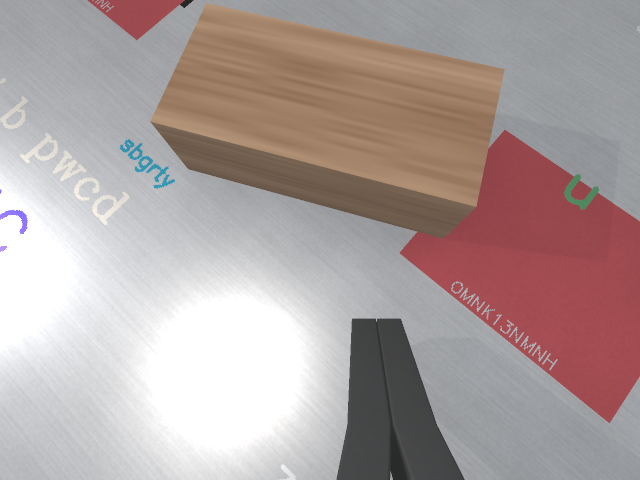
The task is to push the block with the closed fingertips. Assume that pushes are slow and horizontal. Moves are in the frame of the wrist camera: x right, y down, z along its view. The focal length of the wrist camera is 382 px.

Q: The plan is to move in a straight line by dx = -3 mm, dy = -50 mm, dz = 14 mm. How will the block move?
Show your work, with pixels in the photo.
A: The push goes from (375, 337) to (355, 134).
In the photo, it goes mostly up.
The center of mass is at (328, 124). Projected to the push's height, it's at (328, 133).
The push's line passes right of the center of mass.
Pushing up, right of the center of mass, turns it counterclockwise.
Answer: It slides, and turns counterclockwise by about 25° (seen from above).
